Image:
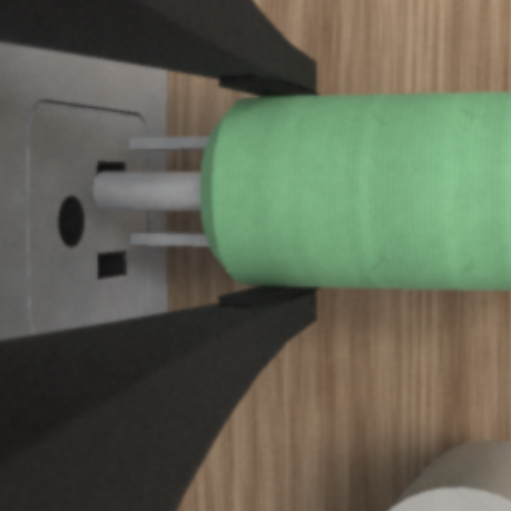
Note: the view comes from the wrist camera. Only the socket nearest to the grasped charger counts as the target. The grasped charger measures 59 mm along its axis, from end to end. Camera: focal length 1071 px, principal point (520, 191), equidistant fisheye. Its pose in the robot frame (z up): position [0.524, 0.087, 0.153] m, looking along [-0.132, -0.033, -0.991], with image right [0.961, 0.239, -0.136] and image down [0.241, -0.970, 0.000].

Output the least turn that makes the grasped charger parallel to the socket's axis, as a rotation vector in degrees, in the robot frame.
[0, 0, 0]
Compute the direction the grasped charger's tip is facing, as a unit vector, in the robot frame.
[-0.97, -0.24, 0.00]
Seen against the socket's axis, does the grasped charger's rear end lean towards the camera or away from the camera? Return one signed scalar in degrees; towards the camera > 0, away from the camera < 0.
0
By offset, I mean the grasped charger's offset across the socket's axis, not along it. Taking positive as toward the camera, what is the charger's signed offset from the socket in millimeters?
+3.5 mm
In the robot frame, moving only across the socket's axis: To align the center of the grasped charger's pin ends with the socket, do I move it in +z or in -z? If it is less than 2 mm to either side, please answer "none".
-z
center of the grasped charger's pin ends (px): (120, 191)
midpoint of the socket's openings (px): (93, 220)
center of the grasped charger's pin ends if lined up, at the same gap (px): (133, 220)
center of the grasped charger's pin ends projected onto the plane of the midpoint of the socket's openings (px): (81, 191)
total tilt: 0°
